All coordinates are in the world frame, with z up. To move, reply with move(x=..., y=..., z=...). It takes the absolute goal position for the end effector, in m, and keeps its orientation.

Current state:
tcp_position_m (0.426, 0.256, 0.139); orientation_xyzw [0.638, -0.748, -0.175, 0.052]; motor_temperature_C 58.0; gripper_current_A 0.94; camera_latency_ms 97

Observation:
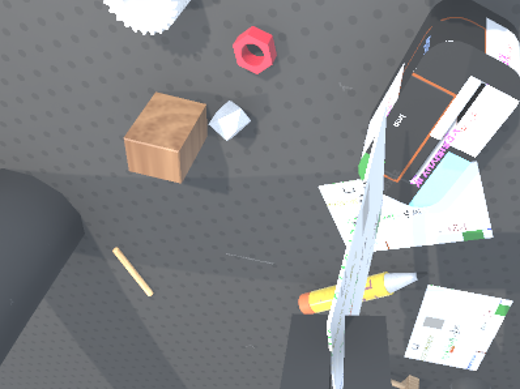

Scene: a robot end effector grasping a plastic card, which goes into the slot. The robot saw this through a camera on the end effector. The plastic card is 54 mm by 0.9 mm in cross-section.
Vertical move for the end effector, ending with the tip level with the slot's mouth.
move(x=0.426, y=0.256, z=0.108)

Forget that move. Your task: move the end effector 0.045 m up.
move(x=0.426, y=0.256, z=0.184)

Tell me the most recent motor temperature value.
58.0 C
